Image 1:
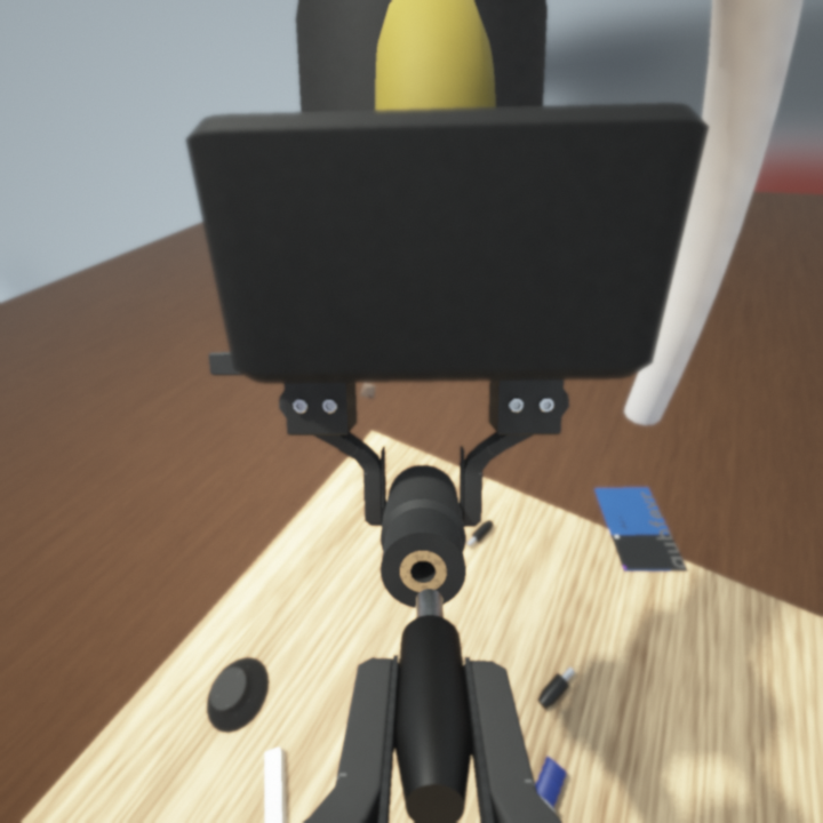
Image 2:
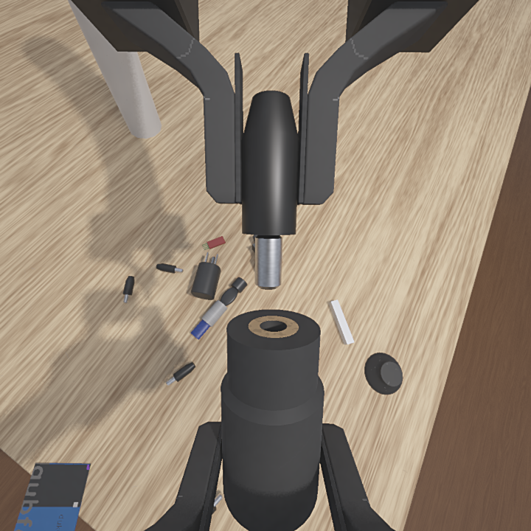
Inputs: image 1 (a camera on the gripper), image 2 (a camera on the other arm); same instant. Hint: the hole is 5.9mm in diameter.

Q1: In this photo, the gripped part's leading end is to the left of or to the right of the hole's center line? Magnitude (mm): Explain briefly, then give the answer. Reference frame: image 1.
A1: Tip at (429, 597), hole at (423, 571)
Gap along the axis ≈ 8.5 mm
Pushed straight in, it lands at (428, 571)
Its miss has a component of 5.4 px to the right
Scale that way ≈ 4.38 px/mm
Offset = 5.4 / 4.38 = 1.2 mm
Answer: 1.2 mm right
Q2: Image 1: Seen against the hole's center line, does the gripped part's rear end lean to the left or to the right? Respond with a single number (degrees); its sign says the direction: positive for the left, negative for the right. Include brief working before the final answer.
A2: Tip at (429, 597)
30 mm back along its center line: (433, 760)
If it were straight, that would be at (433, 760)
The difference has a component of 0.0 px to the left
At about 7.79 px/mm, that's 0.0 / 7.79 = 0.0 mm
Its rear end leans asin(0.0 / 30) = 0° that way
Answer: 0
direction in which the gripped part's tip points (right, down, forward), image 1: [0.03, -0.21, 0.98]
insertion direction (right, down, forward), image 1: [0.03, -0.21, 0.98]
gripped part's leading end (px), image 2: (268, 287)
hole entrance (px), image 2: (273, 325)
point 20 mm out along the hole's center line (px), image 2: (275, 231)
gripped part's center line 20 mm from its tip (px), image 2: (269, 186)
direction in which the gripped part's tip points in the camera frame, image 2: [-0.01, 0.98, 0.18]
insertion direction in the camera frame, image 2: [-0.01, 0.98, 0.18]
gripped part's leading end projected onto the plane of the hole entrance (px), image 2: (267, 325)
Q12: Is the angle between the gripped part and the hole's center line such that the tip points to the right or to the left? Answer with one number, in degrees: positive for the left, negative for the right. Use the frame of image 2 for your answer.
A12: 0
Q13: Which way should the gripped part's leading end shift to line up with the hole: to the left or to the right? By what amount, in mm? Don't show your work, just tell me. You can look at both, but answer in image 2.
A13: 1.2 mm right
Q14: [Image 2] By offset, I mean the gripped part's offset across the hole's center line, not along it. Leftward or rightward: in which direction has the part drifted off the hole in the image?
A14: Leftward
